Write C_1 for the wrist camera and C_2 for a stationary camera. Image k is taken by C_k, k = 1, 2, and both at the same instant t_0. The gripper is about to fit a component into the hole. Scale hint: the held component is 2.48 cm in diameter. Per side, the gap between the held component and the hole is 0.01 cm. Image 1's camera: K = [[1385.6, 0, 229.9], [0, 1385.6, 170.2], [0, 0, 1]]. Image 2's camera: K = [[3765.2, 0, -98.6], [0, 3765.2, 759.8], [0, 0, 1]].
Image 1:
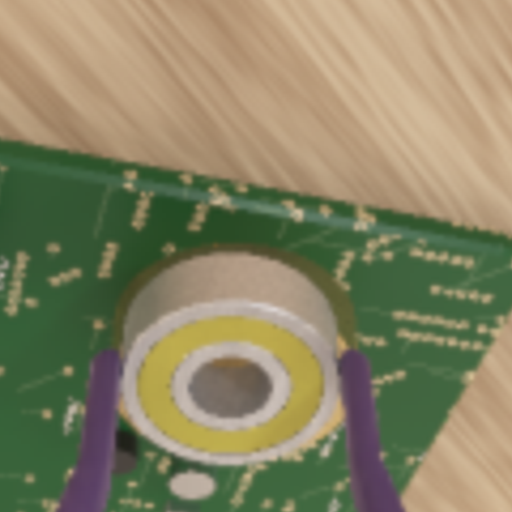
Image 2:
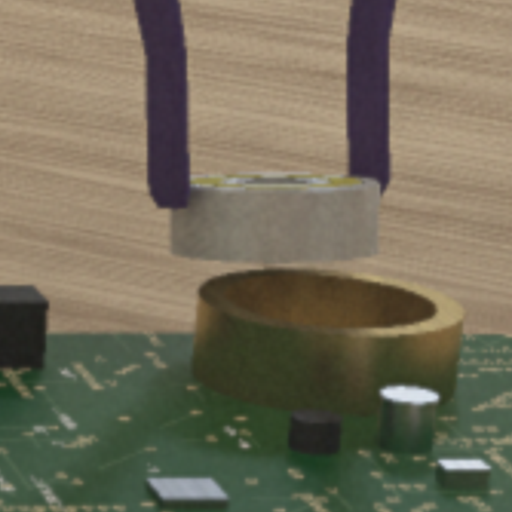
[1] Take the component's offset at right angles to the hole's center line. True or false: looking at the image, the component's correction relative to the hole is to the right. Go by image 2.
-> True

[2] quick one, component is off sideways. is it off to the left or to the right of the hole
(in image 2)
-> to the left

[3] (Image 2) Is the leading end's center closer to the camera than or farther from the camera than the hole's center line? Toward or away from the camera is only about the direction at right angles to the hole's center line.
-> Farther

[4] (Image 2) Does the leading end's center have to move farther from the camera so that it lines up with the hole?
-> No

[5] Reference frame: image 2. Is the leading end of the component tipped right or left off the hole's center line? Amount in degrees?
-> Right, 4.5°

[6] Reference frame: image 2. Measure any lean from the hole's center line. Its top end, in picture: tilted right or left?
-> left

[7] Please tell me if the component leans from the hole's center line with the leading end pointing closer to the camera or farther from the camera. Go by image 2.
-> Closer

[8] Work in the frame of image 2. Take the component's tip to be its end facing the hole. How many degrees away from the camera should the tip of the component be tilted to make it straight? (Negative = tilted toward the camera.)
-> 7.6°
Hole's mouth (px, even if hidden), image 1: [234, 385]
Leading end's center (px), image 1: [230, 337]
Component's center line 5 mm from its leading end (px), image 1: [230, 366]
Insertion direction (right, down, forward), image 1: [0.00, -0.68, 0.73]
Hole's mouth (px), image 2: [330, 300]
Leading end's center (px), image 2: [274, 252]
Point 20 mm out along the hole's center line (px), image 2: [347, 132]
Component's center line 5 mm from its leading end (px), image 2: [274, 210]
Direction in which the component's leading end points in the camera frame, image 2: [0.01, 0.97, 0.23]
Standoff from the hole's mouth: 2.8 mm
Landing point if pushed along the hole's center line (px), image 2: [271, 275]
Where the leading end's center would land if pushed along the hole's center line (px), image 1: [230, 319]

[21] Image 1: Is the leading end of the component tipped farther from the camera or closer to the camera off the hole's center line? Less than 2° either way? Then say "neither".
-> Farther

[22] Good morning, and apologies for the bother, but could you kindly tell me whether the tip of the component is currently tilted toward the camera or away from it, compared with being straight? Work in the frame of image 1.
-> Away

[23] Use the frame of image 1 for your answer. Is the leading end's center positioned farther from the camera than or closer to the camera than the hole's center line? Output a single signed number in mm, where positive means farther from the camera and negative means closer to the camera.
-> -12.5

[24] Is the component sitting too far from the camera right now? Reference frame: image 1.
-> No

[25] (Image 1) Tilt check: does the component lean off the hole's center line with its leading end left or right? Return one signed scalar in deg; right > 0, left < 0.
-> -0.3
